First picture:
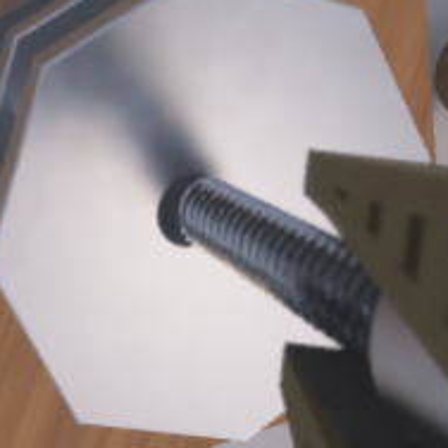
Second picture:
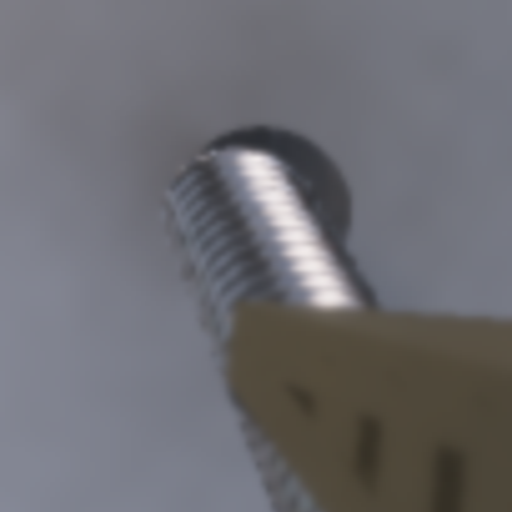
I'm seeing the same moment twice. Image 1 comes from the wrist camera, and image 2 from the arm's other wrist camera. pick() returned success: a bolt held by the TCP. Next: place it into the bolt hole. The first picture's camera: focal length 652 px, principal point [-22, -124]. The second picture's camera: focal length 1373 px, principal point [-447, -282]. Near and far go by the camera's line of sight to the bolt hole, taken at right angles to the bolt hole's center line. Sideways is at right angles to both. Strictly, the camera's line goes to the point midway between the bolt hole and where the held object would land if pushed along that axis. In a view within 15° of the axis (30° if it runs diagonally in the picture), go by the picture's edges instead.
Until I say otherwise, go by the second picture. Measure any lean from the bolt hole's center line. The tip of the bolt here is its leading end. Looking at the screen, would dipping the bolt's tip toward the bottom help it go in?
Yes
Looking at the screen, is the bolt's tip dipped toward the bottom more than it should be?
No
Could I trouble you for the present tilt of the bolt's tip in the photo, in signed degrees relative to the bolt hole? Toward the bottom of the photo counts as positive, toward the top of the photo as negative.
-11.4°
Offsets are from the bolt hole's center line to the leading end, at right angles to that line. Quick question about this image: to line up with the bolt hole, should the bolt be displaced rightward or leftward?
It should be displaced rightward.
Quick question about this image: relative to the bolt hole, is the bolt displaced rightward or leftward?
It's displaced leftward.
